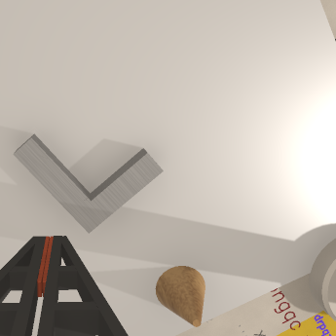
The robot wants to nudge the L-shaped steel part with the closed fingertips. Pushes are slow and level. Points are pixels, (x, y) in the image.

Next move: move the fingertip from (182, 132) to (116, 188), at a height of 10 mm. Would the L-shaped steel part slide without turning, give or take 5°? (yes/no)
no
